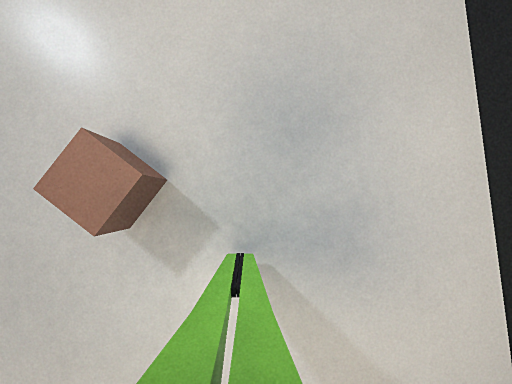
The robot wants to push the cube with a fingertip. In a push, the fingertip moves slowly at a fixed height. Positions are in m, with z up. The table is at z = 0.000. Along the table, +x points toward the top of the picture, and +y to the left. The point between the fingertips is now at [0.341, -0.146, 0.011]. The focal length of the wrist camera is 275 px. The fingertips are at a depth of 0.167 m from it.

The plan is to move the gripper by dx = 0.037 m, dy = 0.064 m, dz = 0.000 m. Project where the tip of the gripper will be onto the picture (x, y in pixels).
[136, 195]

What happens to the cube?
It slides along with almost no turn.
